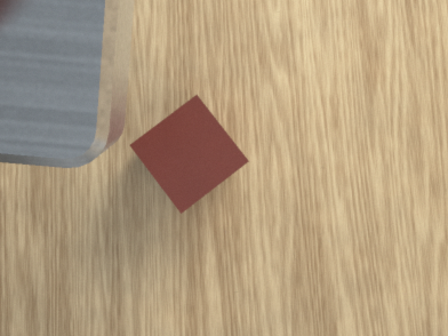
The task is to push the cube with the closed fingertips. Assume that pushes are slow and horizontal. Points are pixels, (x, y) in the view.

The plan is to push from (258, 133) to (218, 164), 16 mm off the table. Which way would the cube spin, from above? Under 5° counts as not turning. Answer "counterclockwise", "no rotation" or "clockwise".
clockwise
